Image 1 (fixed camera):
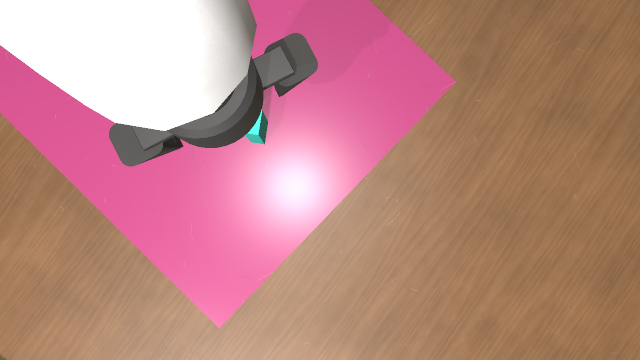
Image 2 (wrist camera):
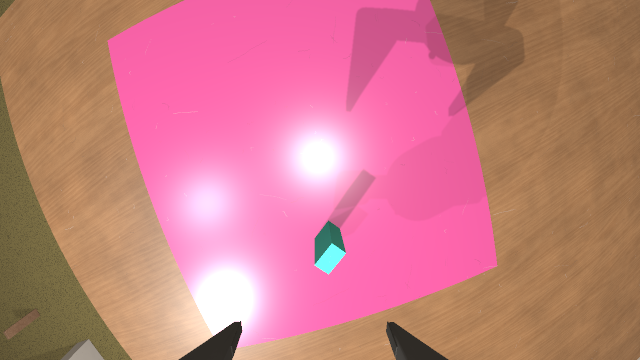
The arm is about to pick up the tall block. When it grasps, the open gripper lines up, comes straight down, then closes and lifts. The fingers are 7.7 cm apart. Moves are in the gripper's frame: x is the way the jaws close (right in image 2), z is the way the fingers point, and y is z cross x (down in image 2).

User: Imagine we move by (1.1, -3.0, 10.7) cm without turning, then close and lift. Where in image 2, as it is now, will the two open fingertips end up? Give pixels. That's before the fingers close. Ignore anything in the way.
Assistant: (280, 219) and (374, 219)

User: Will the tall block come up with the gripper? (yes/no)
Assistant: no
